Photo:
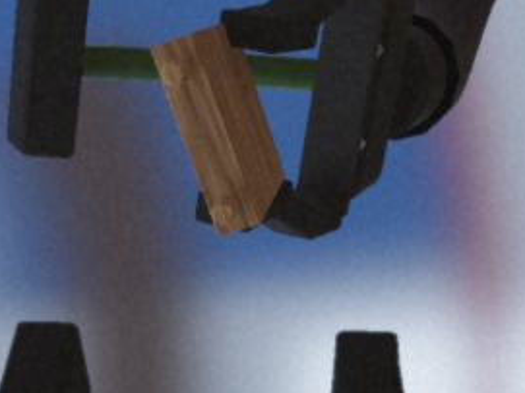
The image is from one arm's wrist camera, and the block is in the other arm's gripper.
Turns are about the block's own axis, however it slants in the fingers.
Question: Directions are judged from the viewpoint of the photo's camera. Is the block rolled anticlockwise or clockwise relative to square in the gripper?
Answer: anticlockwise
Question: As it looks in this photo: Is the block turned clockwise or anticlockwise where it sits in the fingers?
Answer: anticlockwise
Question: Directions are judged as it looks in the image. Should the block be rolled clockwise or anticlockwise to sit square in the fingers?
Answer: clockwise
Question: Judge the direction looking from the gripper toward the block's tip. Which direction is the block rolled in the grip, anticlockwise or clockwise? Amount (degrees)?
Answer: clockwise, 28°
